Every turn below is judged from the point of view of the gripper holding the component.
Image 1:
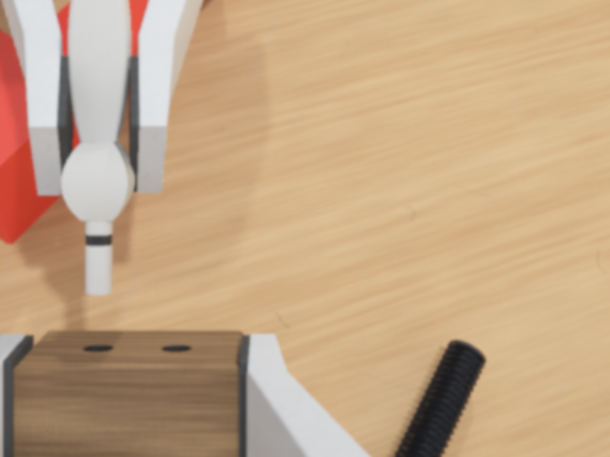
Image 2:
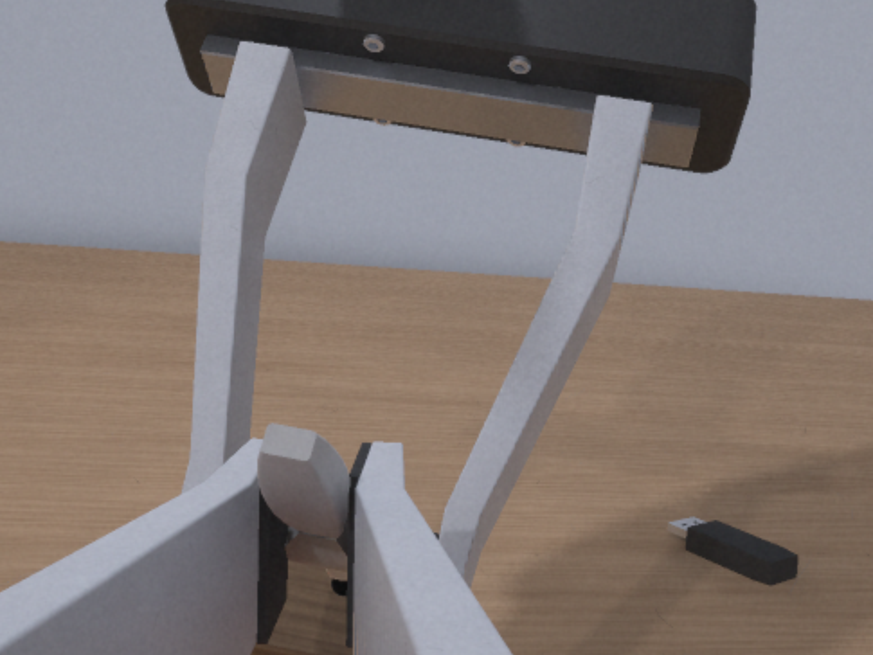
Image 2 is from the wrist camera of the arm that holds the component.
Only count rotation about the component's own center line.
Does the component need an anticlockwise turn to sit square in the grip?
Yes
